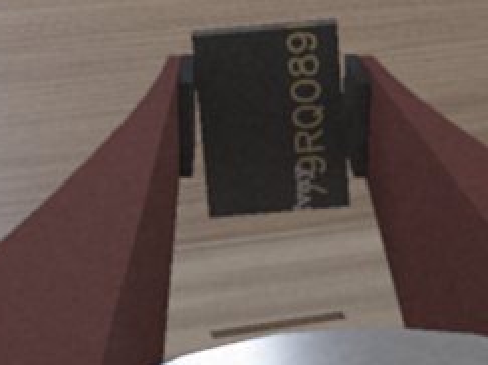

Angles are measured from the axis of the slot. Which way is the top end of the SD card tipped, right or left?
It's tipped left.

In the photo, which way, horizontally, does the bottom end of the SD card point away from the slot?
Right

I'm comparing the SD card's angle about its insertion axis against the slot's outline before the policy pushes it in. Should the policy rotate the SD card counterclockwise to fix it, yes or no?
Yes.

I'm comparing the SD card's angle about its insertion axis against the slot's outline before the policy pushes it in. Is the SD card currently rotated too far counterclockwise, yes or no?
No.

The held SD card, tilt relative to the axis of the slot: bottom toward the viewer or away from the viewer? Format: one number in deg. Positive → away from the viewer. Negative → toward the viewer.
-4

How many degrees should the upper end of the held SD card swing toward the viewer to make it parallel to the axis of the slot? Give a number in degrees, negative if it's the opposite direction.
4

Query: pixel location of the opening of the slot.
(278, 324)

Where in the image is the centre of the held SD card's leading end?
(279, 210)

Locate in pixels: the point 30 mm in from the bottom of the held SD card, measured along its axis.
(264, 37)

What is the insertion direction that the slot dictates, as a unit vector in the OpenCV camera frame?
[0.00, 0.97, 0.24]

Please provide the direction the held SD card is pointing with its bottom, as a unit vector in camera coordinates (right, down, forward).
[0.09, 0.98, 0.18]

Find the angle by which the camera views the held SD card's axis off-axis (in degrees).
69 degrees

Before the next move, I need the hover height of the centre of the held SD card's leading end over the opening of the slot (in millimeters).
21.6 mm

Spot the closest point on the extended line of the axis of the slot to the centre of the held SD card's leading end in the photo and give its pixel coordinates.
(280, 210)

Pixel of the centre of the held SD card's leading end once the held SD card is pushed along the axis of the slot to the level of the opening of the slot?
(277, 324)

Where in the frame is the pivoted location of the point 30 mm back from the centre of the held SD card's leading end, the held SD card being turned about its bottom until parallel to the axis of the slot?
(281, 39)
